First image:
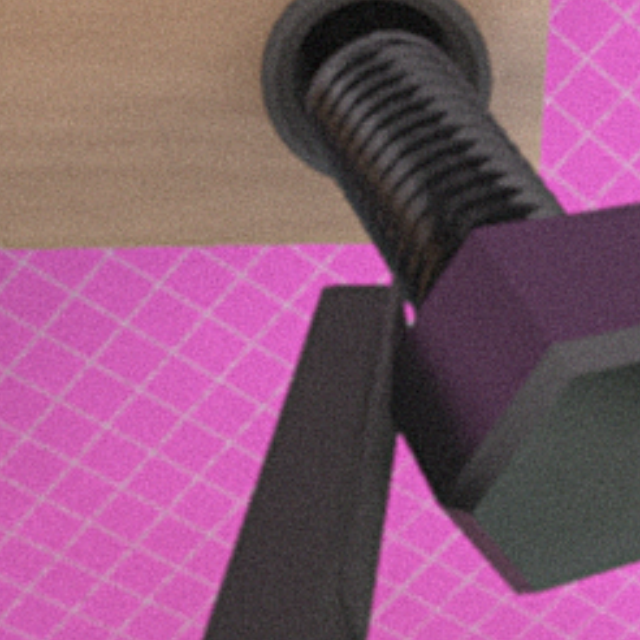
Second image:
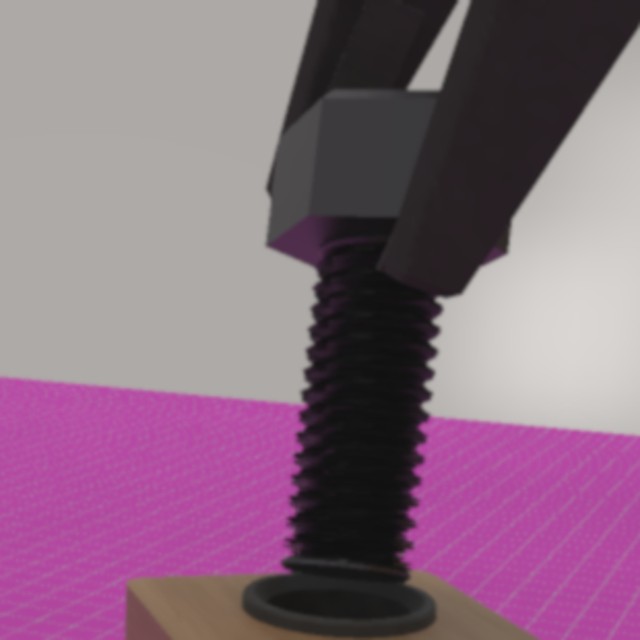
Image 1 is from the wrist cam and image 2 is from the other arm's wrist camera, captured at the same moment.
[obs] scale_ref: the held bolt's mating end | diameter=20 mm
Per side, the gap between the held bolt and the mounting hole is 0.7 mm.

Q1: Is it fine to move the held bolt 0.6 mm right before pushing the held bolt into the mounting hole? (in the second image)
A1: Not yet. That move goes the wrong way. Tilt the held bolt's back end 2° left and 19° toward the camera, pivoting on its leading end. Move the held bolt 0.6 mm left. Then slide it straight in.
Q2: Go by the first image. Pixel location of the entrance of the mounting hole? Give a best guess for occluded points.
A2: [379, 85]
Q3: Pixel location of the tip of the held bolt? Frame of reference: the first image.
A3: [380, 99]
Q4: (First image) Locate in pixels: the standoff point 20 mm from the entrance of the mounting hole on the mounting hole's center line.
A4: [388, 147]
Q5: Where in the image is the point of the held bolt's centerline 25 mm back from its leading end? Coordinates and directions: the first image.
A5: [455, 210]
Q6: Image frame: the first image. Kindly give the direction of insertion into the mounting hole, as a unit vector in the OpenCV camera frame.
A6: [-0.22, -0.47, 0.86]
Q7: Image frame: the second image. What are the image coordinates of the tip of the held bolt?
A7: [344, 575]
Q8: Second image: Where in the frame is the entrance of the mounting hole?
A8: [338, 595]
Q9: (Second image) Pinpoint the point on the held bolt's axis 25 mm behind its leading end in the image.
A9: [364, 409]
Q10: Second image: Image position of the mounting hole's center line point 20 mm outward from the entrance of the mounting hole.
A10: [348, 463]
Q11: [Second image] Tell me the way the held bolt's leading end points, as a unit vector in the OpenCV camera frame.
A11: [-0.12, 0.99, -0.02]
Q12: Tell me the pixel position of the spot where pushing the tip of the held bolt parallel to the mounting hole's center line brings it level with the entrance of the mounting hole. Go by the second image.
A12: [343, 595]
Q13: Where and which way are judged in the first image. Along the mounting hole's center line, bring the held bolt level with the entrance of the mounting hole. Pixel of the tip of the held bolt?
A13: [379, 90]
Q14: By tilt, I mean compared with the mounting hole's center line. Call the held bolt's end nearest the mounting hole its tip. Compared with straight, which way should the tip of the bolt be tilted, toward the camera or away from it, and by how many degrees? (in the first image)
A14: Away from the camera, 12°
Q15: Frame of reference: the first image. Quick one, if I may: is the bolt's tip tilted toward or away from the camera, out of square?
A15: Toward
